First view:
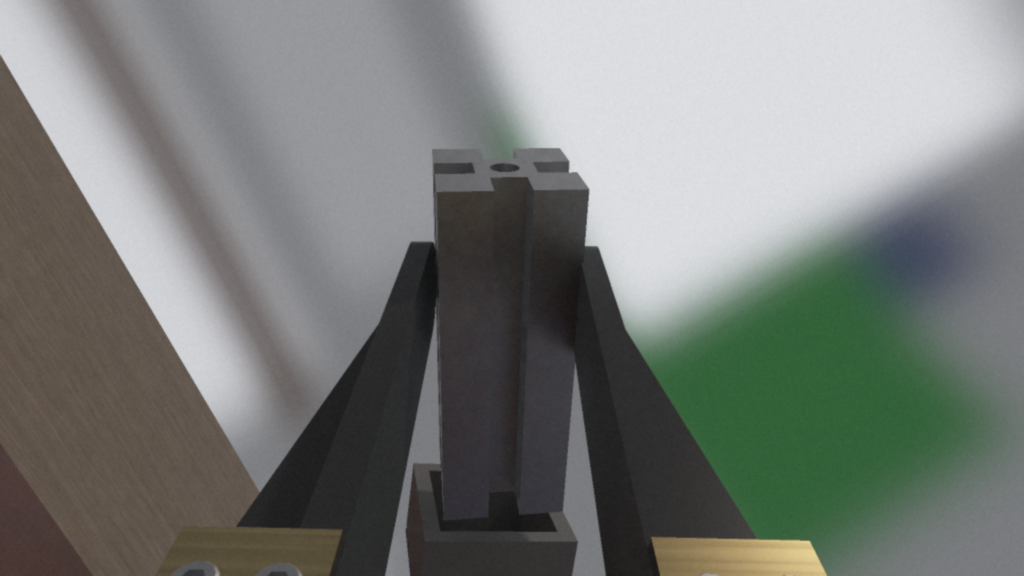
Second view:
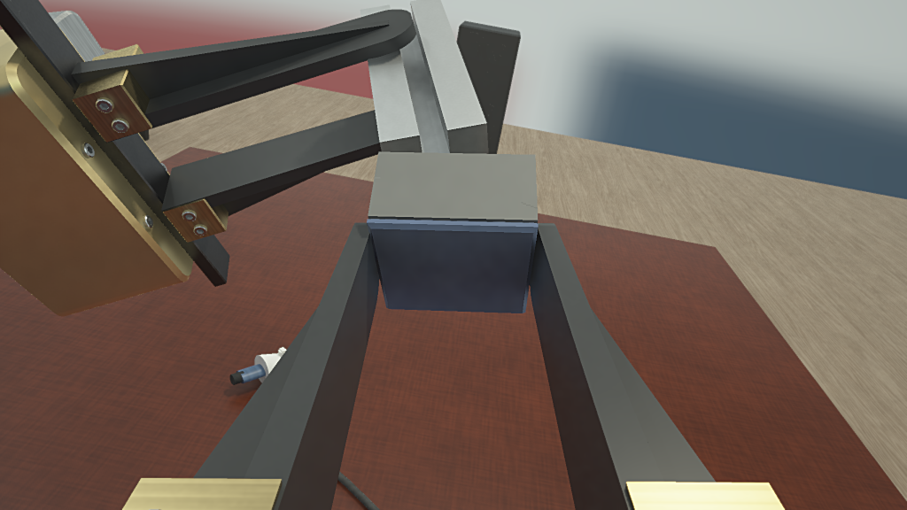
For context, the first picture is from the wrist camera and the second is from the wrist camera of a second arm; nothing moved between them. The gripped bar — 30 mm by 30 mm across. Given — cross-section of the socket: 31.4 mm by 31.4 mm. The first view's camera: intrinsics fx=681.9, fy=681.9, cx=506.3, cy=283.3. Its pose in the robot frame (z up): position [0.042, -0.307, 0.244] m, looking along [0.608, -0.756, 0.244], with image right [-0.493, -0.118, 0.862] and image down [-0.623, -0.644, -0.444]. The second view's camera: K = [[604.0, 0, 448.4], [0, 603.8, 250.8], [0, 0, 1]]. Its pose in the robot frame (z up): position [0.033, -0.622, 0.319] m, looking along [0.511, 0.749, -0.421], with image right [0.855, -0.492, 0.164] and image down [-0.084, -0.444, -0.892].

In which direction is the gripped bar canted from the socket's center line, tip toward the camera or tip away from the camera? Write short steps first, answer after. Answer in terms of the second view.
Tip at (439, 175)
50 mm back along its center line: (417, 87)
If it were straight, that would be at (448, 65)
The difference has a component of 20.1 px away from the camera
At about 2.34 px/mm, that's 20.1 / 2.34 = 8.6 mm
Its rear end leans asin(8.6 / 50) = 10° that way, so its tip points toward the camera
So: Toward
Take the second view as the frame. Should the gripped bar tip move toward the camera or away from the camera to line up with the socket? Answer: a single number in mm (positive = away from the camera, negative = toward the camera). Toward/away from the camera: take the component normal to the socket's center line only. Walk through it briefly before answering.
The second view: tip at (439, 175), socket at (457, 203)
The first view: tip at (497, 474), socket at (489, 499)
Let g be the gap along the axis, d the offset away from the second view's camera, and s the offset to the right in the second view
s ≈ -5.9 mm
In the second view it looks 8.0 mm out along the axis: 0.77 g - 0.64 d - 0.01 s = 8.0
In the first view it looks 1.1 mm across the axis (right is positive): -0.94 d - 0.33 s = 1.1
Solving: g = 11.1 mm, d = 0.9 mm
So: -0.9
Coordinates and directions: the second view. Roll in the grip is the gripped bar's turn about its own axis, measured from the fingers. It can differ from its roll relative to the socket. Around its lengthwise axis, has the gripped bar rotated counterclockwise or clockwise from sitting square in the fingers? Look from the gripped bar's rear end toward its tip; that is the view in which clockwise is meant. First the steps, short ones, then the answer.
Across its tip, its midline runs from (388, 184) to (489, 165)
Square in the fingers, that would run from (390, 189) to (488, 160)
So it's rolled about 8° counterclockwise
So: Counterclockwise
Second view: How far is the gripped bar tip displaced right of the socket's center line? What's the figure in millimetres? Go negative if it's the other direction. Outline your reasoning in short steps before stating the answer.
Tip at (439, 175), socket at (457, 203)
Gap along the axis ≈ 11.0 mm
Pushed straight in, it lands at (436, 204)
Its miss has a component of 21.0 px left
Scale that way ≈ 3.54 px/mm
Offset = 21.0 / 3.54 = 5.9 mm
So: -5.9
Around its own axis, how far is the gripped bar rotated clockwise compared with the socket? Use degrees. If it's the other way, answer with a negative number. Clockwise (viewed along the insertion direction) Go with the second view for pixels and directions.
3
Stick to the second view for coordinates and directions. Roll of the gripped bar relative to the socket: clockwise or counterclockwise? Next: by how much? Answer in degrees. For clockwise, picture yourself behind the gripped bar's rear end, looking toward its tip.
Clockwise, 3°
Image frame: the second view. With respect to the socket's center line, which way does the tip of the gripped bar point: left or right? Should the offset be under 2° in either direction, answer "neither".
Right
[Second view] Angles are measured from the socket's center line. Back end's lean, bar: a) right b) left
b
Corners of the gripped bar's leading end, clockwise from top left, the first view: (439, 441), (542, 435), (562, 511), (443, 520)
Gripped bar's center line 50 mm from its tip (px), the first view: (501, 311)
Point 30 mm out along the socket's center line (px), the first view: (503, 399)
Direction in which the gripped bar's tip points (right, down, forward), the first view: [-0.03, 0.89, 0.45]
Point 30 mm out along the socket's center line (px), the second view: (462, 128)
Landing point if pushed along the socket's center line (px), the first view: (491, 511)
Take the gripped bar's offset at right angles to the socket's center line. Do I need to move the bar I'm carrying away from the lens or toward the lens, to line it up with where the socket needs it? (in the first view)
I need to move it away from the lens.
